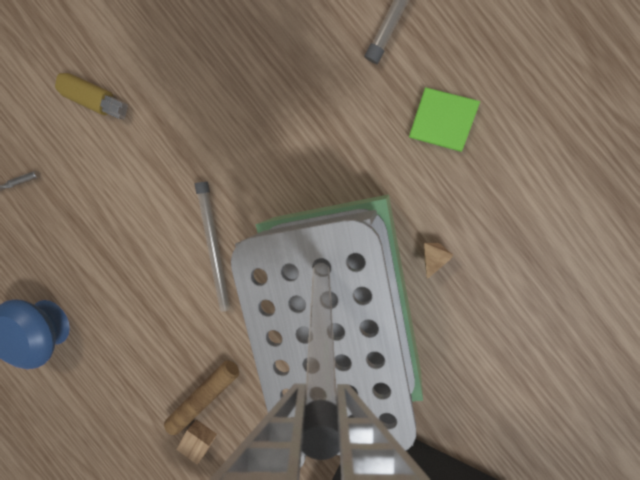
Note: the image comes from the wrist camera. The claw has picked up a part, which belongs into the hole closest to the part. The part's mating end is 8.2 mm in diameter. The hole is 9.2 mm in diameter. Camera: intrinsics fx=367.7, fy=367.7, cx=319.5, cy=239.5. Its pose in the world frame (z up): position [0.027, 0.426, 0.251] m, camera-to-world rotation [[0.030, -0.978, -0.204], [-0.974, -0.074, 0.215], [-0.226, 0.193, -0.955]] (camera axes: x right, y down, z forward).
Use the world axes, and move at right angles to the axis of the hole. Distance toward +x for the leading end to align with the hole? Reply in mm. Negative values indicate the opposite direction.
1

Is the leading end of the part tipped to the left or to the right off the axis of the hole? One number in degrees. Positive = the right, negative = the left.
-13

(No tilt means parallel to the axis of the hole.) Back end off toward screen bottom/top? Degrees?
Toward screen bottom, 7°

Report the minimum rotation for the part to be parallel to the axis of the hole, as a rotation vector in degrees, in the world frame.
[-13, 7, 0]

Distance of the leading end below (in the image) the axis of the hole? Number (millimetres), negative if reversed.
1

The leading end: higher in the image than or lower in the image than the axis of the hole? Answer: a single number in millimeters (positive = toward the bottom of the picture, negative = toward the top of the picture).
1

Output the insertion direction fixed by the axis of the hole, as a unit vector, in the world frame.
[0.00, 0.00, -1.00]
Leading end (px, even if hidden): (321, 270)
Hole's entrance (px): (321, 267)
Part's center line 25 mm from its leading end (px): (321, 293)
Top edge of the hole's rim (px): (321, 258)
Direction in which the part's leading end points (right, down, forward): [0.00, -0.31, 0.95]
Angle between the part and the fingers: 11°
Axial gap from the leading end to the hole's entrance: 2 mm
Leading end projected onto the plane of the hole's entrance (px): (322, 268)
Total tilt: 15°
